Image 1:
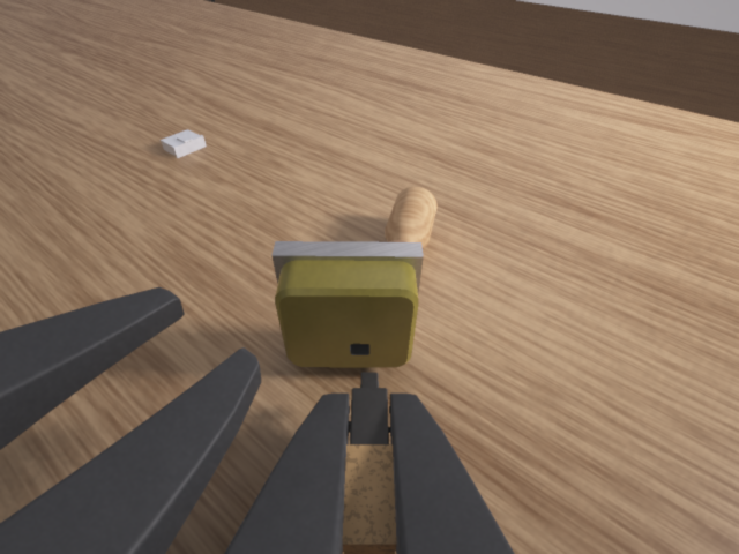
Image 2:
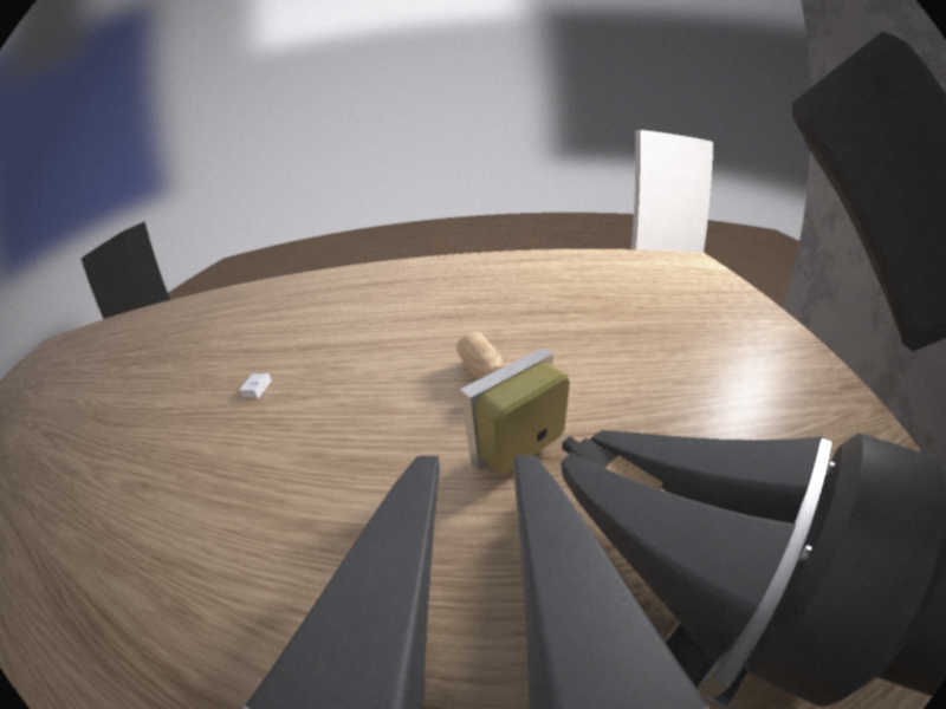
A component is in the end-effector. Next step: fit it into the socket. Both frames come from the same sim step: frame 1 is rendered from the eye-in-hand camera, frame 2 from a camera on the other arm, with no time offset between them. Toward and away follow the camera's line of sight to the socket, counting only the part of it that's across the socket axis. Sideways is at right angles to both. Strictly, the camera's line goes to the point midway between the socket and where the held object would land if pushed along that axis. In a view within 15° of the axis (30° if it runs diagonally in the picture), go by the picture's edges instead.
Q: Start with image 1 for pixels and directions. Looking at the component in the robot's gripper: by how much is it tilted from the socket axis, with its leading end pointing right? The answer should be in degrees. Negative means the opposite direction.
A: +0.1
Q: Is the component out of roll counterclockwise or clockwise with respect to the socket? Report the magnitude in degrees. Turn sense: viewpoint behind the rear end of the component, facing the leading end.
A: Hard to tell from this view: probably between 24.0 deg clockwise and 4.0 deg counterclockwise. A closer look or another angle would help.
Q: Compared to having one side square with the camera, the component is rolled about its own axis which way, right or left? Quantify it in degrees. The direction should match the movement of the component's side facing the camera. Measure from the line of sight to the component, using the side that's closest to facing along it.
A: Unclear from this view: somewhere between 19.0 deg left and 10.0 deg right. I'd look again from closer, or from another side.
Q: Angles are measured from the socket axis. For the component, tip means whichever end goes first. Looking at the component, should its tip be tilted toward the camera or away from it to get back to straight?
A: toward
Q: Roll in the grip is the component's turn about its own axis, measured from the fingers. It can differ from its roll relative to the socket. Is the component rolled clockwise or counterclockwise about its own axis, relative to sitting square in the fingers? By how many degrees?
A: Hard to tell from this view: probably between 9.0 deg clockwise and 20.0 deg counterclockwise. I'd look again from closer, or from another side.
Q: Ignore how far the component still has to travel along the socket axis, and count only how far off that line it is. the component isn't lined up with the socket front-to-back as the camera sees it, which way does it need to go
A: back, away from the camera
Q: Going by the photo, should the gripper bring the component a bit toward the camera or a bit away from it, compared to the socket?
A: A bit away from the camera, 1.9 mm.
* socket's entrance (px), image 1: (360, 349)
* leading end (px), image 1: (369, 377)
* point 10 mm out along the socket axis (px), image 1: (359, 376)
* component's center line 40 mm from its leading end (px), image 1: (369, 522)
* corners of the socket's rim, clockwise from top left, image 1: (350, 344), (369, 344), (369, 355), (351, 355)
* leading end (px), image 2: (565, 442)
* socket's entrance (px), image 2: (542, 435)
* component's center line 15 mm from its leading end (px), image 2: (592, 460)
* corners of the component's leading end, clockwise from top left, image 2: (561, 441), (570, 435), (569, 443), (561, 450)
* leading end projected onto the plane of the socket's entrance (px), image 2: (547, 429)
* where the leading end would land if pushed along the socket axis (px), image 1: (369, 346)
